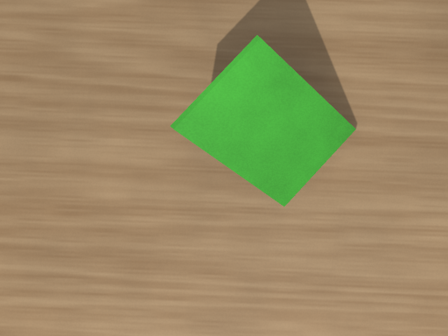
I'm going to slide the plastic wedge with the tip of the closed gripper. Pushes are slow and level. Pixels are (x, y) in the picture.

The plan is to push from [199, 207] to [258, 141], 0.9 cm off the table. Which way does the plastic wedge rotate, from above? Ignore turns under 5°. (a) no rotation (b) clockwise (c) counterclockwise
c
